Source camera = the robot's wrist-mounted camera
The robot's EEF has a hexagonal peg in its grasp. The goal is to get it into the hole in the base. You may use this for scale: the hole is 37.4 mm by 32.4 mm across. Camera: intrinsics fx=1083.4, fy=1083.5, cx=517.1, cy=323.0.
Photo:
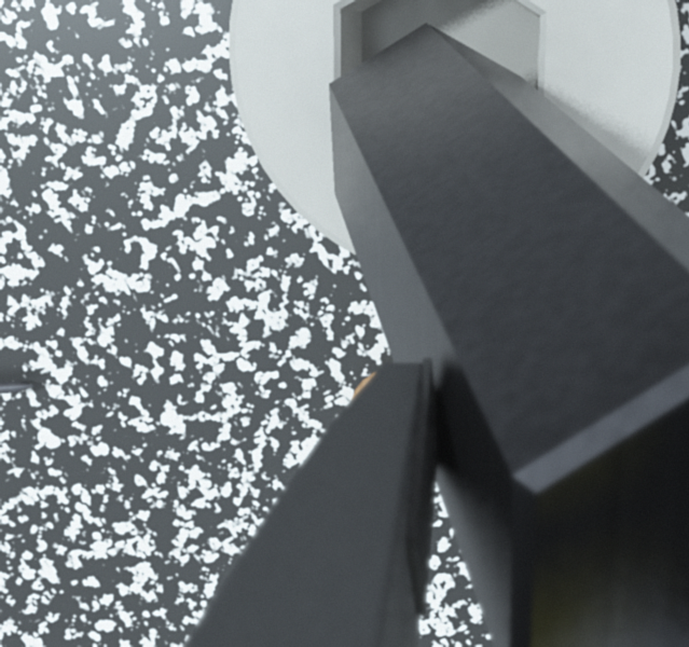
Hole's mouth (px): (439, 71)
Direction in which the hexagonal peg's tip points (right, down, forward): [-0.26, -0.42, 0.87]

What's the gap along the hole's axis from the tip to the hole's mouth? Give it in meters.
Can't tell exactly when looking along the axis: about 0.0050 to 0.0240 m. A side view would help.
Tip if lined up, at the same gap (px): (435, 73)

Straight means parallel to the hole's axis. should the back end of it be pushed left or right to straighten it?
left

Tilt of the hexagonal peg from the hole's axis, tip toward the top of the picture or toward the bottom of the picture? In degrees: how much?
10.1° up

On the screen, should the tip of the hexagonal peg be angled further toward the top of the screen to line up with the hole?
No

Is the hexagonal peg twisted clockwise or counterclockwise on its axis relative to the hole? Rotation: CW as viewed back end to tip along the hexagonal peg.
Counterclockwise

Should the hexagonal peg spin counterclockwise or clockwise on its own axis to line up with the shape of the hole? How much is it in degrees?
2.0° clockwise

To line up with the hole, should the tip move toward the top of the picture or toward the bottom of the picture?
Up

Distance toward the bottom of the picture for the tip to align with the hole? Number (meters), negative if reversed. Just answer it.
-0.0092
